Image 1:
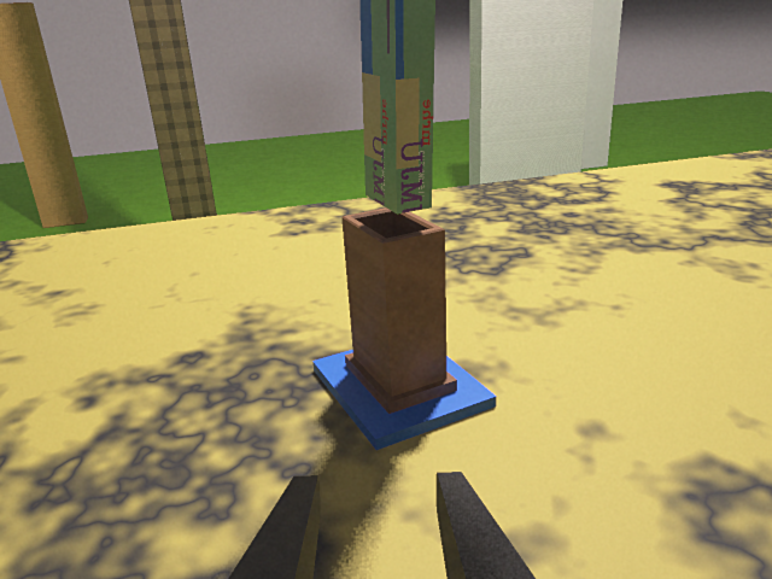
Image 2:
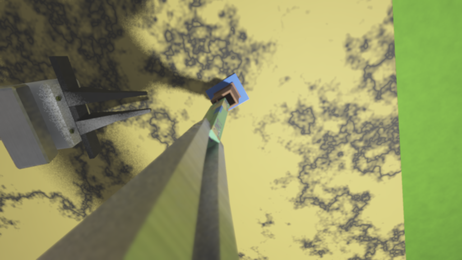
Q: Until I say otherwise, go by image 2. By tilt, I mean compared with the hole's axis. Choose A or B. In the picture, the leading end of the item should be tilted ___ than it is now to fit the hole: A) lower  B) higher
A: A
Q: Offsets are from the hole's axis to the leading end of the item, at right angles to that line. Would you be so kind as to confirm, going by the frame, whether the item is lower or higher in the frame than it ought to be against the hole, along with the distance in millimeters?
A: Lower, 2.1 mm
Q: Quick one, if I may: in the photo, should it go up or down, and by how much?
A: Up, 2.1 mm
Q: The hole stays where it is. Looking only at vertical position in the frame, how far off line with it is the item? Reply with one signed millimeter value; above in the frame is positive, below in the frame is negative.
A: -2.1 mm
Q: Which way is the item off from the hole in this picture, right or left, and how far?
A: Left, 3.8 mm
